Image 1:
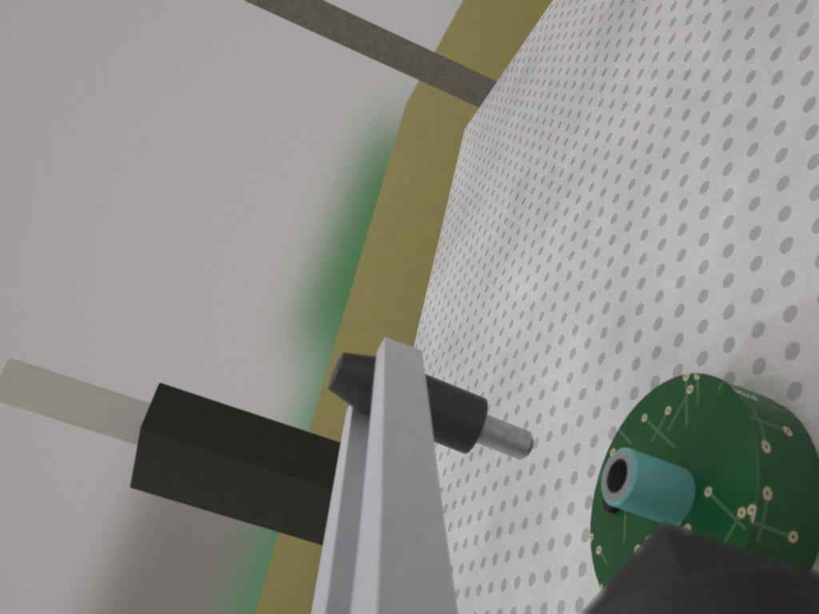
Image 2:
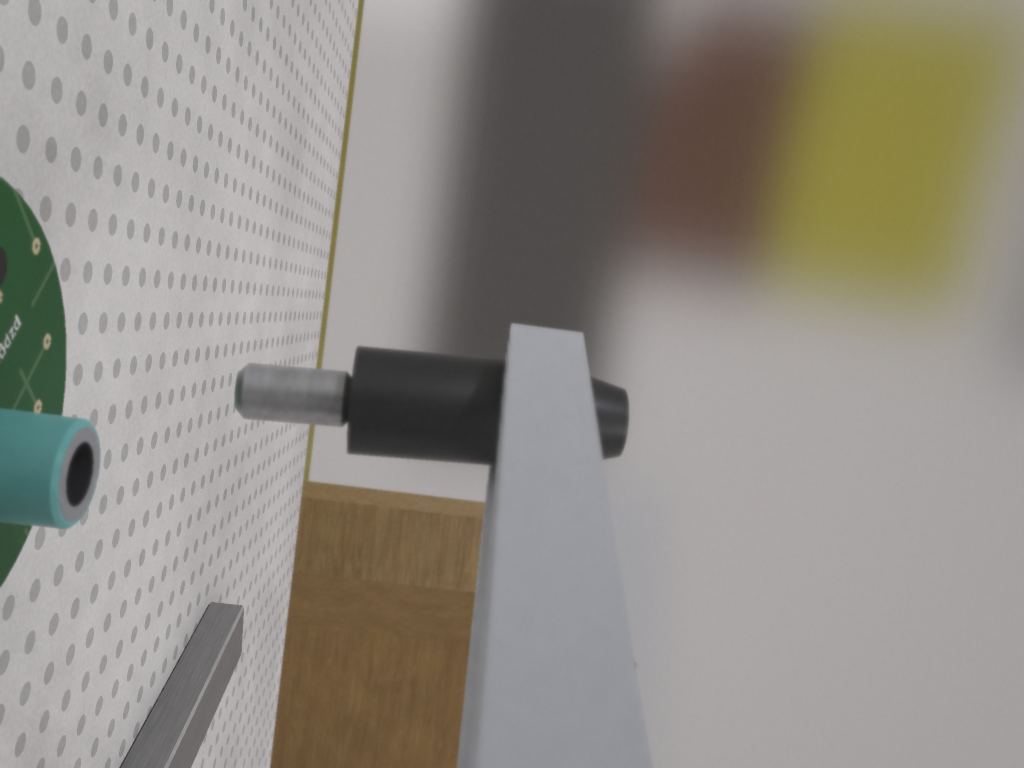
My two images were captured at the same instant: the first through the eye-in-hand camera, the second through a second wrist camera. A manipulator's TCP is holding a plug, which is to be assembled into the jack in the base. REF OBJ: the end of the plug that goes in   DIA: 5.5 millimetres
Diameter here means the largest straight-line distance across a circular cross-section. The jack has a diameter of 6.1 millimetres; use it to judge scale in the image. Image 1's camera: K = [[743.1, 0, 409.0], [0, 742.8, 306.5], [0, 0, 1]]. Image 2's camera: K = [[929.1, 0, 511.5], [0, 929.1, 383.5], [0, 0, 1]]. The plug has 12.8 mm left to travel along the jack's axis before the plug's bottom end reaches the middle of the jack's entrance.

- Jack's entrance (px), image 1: [617, 475]
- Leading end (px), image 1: [528, 447]
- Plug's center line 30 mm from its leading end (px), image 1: [377, 387]
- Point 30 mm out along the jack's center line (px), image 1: [461, 420]
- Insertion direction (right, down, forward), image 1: [0.91, 0.35, 0.21]
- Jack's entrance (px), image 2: [79, 474]
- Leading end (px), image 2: [238, 390]
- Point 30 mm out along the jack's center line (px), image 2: [400, 512]
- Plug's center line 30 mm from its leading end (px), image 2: [543, 416]
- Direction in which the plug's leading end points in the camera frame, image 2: [-0.99, -0.09, -0.11]
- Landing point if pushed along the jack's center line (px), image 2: [104, 373]
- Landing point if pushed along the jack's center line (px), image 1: [589, 468]
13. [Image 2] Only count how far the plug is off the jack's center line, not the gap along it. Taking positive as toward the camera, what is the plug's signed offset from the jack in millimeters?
-2 mm
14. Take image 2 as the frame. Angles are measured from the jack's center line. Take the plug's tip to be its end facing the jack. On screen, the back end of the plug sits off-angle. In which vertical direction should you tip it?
Down
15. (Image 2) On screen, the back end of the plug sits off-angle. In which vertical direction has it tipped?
Up
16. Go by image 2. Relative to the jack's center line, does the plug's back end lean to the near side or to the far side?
Far side
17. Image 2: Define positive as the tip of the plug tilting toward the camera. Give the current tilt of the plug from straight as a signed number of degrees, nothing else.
3
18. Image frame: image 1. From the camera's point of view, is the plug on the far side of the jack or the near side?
The far side
